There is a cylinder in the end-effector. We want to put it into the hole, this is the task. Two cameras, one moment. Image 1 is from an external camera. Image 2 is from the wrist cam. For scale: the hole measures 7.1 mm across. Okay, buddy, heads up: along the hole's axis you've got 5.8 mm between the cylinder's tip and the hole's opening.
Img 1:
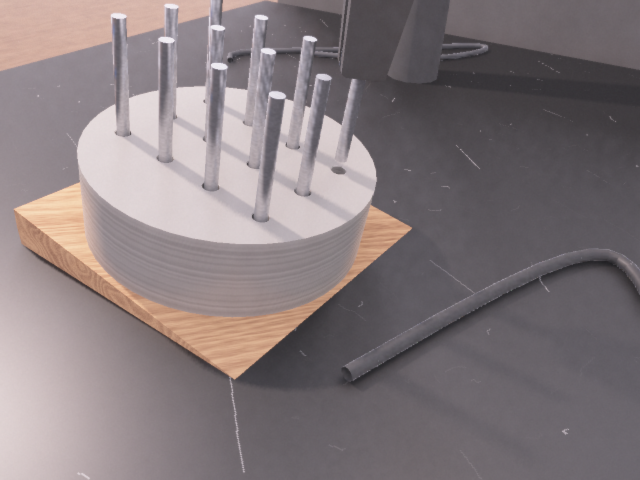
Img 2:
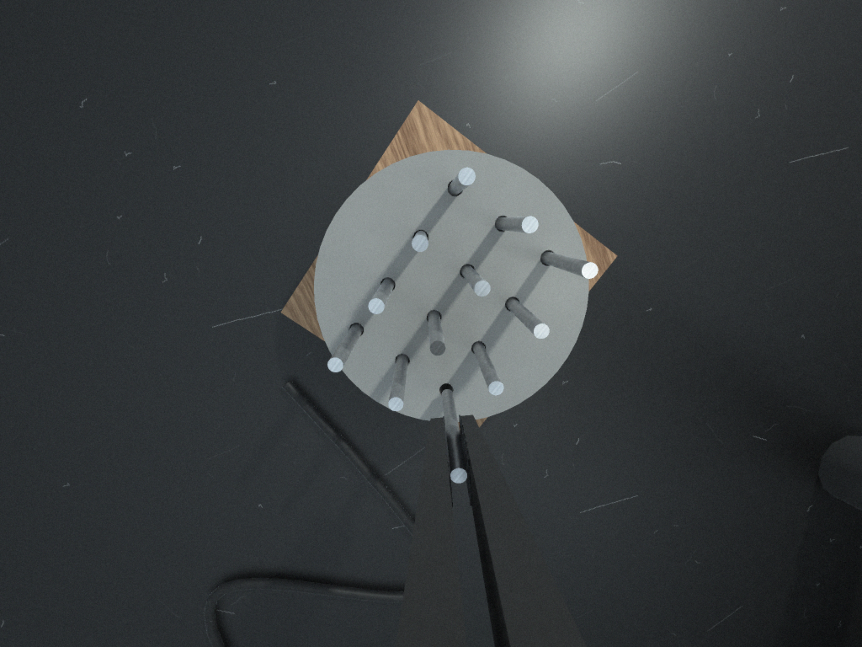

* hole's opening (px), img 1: [338, 170]
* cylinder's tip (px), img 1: [340, 159]
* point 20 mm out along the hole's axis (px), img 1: [347, 132]
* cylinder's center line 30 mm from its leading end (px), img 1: [354, 99]
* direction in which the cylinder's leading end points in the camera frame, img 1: [-0.17, 0.77, 0.61]
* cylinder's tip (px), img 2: [447, 394]
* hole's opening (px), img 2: [446, 390]
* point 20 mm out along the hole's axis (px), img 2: [448, 406]
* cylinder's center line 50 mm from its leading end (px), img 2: [454, 445]
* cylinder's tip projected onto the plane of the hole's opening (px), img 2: [446, 390]
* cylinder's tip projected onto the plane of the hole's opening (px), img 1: [338, 169]
